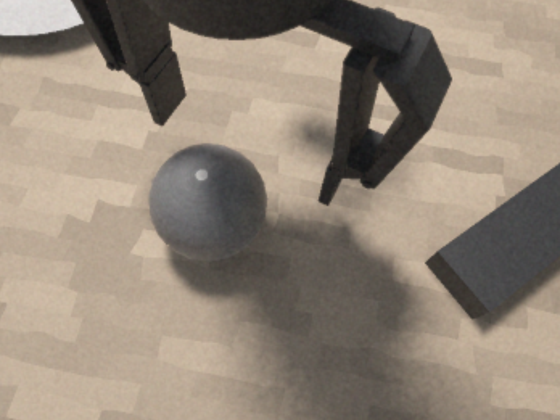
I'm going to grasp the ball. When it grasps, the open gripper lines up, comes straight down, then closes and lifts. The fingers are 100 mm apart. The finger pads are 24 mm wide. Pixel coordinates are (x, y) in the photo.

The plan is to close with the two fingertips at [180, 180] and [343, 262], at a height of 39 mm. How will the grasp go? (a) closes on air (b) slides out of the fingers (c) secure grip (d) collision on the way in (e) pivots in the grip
d
